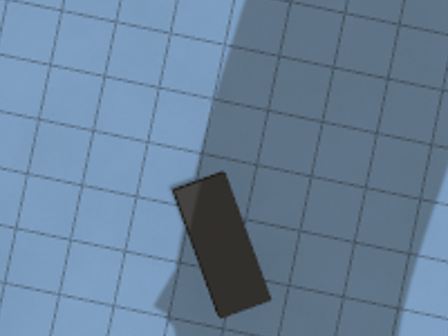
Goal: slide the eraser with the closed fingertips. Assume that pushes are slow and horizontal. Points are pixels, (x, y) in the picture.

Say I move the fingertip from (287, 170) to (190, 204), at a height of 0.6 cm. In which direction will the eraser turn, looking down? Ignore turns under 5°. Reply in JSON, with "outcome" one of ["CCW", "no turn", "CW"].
{"outcome": "CCW"}

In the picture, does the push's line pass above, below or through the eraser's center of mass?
Above it

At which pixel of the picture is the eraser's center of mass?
(221, 244)

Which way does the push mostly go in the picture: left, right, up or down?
left
